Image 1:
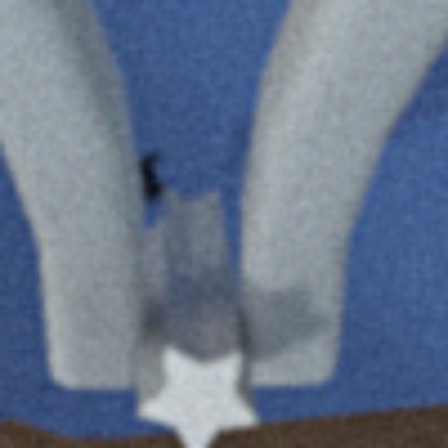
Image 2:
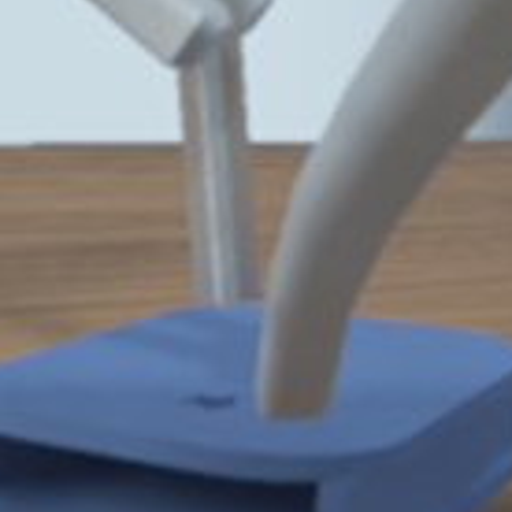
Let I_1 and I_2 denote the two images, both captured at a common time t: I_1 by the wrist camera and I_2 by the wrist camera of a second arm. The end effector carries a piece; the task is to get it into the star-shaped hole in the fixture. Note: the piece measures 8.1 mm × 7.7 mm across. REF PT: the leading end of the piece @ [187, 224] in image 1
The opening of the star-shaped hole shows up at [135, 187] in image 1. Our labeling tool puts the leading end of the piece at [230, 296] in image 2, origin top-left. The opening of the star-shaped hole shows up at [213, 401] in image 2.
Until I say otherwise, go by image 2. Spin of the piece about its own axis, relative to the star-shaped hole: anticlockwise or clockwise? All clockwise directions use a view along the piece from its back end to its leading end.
Clockwise

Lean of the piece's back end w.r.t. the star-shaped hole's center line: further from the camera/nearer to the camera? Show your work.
If it were straight, the piece would be seen about 80° from end-on
It's seen about 67° from end-on
Its back end leans 80 - 67 = 13° nearer to the camera, so its leading end points further from the camera
Answer: Nearer

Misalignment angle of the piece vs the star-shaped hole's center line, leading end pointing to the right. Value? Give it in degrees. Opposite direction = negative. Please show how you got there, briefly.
Leading end at [230, 296]
20 mm back along its center line: [218, 139]
If it were straight, that would be at [240, 131]
The difference has a component of 21.7 px to the left
At about 8.47 px/mm, that's 21.7 / 8.47 = 2.6 mm
Its back end leans asin(2.6 / 20) = 7° that way, so its leading end points to the right
Answer: 7
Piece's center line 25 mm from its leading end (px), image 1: [192, 290]
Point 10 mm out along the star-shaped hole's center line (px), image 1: [163, 210]
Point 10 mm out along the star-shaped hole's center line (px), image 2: [218, 322]
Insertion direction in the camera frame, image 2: [-0.04, 0.97, 0.22]
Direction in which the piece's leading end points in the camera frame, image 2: [0.12, 0.90, 0.43]
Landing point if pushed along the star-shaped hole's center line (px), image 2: [224, 400]
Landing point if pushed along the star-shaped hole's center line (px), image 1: [150, 194]

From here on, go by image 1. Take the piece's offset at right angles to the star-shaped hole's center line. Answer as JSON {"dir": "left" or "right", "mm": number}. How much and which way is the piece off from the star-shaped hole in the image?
{"dir": "right", "mm": 1.5}

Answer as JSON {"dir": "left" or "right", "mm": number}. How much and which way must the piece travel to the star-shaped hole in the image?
{"dir": "left", "mm": 1.5}
